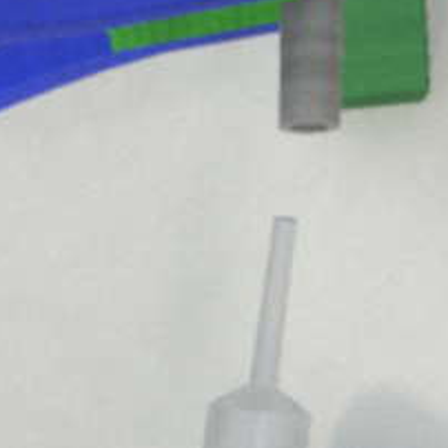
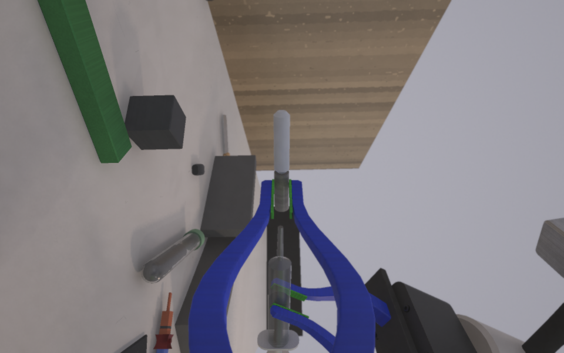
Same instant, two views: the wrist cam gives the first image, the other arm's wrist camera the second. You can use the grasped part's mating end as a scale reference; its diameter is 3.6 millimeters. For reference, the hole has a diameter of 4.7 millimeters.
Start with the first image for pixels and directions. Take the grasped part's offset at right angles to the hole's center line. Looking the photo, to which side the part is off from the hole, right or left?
Left

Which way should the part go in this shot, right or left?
It should go right.

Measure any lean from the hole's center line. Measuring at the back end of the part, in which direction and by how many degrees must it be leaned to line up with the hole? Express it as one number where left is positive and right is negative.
-7.1°
